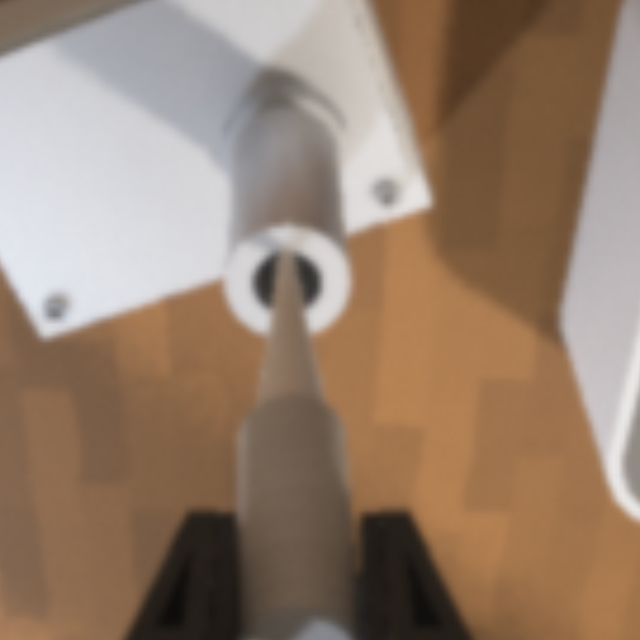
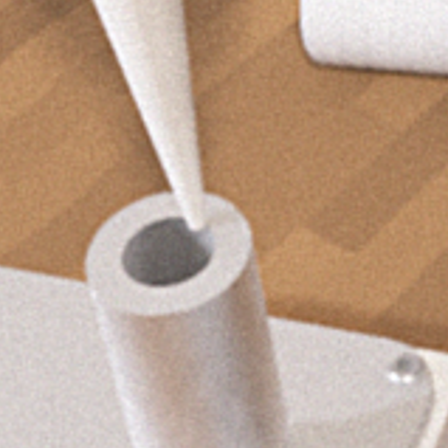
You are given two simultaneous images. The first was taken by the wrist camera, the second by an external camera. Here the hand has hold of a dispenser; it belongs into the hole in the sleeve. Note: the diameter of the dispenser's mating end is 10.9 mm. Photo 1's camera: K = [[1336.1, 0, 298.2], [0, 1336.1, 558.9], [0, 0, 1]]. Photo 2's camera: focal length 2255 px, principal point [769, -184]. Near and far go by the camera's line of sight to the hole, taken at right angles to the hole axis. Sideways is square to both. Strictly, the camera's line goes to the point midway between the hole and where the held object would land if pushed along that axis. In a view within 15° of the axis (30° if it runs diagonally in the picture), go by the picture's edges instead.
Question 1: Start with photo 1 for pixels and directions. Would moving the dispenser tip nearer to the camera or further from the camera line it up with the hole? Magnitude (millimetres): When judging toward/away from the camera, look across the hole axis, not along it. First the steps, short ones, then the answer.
Photo 1: tip at [286, 254], hole at [287, 283]
Photo 2: tip at [197, 223], hole at [168, 251]
Let g be the gap along the axis, d the offset away from photo 1's camera, and s the offset to the right in photo 1
s ≈ -0.1 mm
In photo 1 it looks -4.6 mm out along the axis: 0.48 g + 0.88 d = -4.6
In photo 2 it looks 2.5 mm out along the axis: 0.69 g - 0.42 d - 0.59 s = 2.5
Solving: g = 0.3 mm, d = -5.4 mm
Answer: Further, 5.4 mm
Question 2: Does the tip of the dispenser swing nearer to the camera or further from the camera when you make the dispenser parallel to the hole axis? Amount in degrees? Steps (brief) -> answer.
If it were straight, the dispenser would be seen about 28° from end-on
It's seen about 30° from end-on
Its rear end leans 30 - 28 = 2° further from the camera, so its tip points nearer to the camera
Answer: Further, 2°
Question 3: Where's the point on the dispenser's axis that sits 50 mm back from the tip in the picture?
[292, 441]
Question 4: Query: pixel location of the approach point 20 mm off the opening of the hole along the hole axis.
[287, 347]
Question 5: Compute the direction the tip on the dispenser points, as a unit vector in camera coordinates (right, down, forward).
[-0.02, -0.68, 0.74]
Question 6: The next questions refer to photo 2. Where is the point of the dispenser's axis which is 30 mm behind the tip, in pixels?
[156, 62]
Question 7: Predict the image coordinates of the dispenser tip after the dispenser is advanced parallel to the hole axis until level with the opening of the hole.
[198, 224]
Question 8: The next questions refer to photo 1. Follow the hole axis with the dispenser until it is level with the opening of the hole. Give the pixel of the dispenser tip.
[286, 254]
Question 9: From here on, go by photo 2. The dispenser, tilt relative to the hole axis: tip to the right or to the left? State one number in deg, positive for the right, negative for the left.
+1
